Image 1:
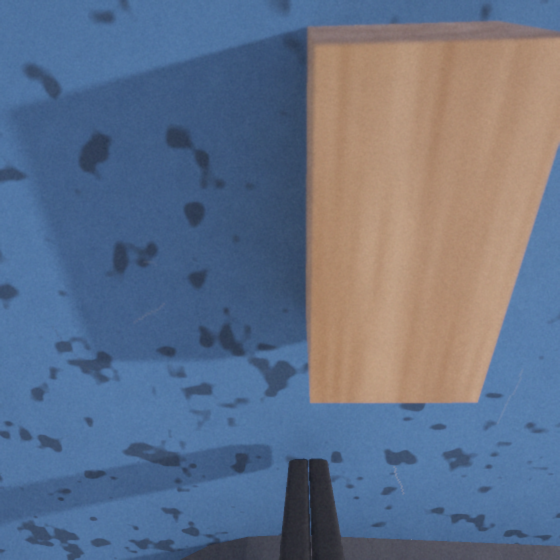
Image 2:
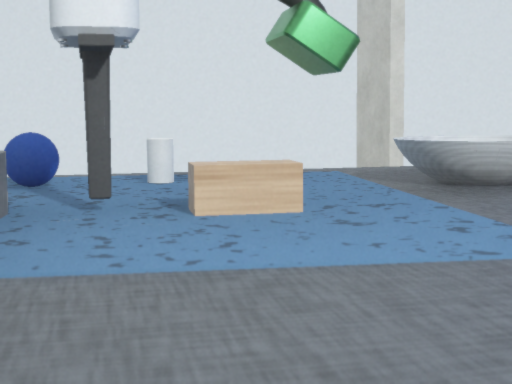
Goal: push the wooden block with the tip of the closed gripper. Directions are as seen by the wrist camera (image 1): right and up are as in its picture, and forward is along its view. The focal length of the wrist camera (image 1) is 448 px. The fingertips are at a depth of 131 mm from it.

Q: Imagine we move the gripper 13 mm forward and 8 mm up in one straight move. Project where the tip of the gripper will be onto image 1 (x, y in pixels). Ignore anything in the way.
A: (306, 426)

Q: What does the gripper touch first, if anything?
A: The table

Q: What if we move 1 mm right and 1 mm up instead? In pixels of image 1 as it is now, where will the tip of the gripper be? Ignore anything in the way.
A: (310, 466)
